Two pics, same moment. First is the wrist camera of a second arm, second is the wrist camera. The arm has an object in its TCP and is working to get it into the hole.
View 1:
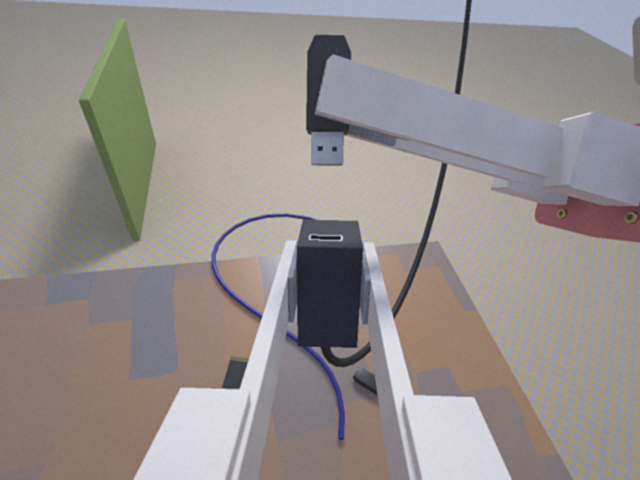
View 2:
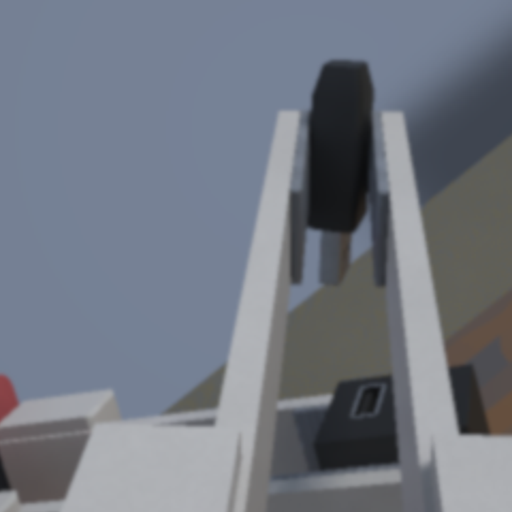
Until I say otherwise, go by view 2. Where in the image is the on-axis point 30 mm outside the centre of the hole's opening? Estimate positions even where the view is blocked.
(333, 271)
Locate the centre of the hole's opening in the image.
(368, 400)
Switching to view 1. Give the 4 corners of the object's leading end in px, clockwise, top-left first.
(310, 164), (343, 164), (342, 166), (311, 165)
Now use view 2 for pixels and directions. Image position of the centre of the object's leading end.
(334, 274)
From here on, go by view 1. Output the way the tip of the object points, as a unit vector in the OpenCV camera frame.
[-0.02, 1.00, 0.07]
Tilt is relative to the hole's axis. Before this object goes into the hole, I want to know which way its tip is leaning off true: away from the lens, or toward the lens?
Toward the lens
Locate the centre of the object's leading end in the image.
(327, 165)
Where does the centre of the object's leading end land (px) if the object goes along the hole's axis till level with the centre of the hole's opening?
(325, 237)
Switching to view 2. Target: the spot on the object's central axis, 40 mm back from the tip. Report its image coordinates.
(344, 89)
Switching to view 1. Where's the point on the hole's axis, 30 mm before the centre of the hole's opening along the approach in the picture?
(327, 163)
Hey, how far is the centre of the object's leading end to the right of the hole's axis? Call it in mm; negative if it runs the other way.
0.0
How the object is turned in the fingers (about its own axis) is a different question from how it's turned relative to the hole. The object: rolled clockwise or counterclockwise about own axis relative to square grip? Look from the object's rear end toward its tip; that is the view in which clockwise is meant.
clockwise
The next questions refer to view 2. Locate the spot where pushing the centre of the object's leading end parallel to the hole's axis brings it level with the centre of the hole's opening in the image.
(368, 400)
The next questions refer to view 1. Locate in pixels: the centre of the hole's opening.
(325, 237)
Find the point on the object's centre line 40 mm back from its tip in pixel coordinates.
(329, 54)
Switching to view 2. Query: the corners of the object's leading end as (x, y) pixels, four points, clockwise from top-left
(330, 263), (350, 266), (339, 286), (318, 283)
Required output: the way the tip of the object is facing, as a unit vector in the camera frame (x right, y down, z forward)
[-0.04, 0.98, 0.20]
